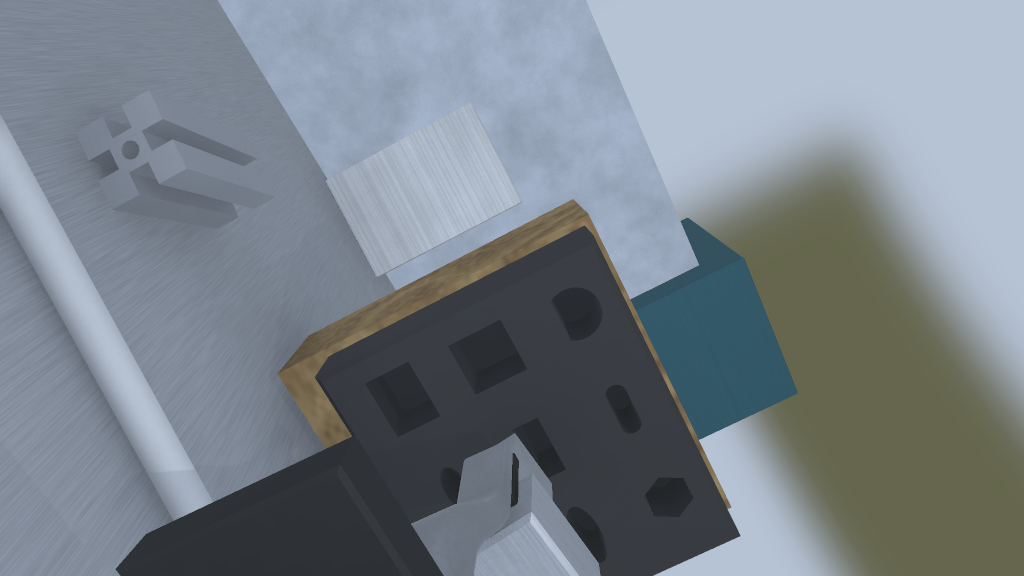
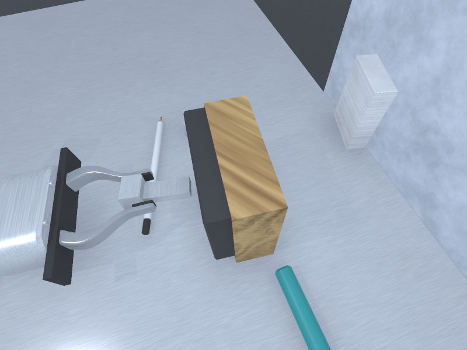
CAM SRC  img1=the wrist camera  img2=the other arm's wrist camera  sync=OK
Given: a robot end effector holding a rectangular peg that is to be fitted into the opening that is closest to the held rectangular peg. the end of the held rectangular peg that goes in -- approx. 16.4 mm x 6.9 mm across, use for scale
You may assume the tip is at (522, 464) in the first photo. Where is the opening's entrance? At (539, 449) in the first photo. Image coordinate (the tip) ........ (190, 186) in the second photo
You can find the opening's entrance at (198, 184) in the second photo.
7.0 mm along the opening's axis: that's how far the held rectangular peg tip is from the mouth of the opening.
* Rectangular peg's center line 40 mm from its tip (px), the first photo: (517, 552)
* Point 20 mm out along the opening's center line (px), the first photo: (545, 490)
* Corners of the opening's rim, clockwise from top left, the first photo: (511, 429), (537, 417), (566, 469), (541, 481)
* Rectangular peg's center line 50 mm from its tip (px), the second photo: (130, 195)
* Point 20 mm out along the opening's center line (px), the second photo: (173, 189)
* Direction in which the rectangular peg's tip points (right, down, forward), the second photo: [0.99, -0.14, 0.01]
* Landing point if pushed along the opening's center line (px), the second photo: (198, 185)
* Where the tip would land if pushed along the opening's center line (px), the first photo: (521, 451)

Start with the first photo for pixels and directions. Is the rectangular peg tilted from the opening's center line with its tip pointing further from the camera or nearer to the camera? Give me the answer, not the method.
Further

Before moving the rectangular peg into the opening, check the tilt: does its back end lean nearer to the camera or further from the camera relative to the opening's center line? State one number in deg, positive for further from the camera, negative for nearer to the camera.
-5

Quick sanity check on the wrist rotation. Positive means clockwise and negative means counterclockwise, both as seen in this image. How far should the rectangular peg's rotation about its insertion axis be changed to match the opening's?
8°

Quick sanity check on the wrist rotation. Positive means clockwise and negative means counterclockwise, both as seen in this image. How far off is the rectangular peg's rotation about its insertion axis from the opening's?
-8°

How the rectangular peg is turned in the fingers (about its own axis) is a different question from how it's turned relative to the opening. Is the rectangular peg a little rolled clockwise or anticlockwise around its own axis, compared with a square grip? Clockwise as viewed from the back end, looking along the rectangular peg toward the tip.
Anticlockwise

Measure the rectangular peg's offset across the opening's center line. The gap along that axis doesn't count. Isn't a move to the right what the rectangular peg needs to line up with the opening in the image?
Yes

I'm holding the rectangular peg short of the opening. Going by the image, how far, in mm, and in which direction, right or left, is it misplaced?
5 mm, left

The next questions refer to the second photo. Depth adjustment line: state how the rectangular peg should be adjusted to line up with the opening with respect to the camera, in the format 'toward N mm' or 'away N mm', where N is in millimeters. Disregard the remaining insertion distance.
toward 5 mm

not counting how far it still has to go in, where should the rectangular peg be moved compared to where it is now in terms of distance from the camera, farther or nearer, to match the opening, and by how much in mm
nearer, 5 mm

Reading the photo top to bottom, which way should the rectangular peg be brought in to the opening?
Toward the top
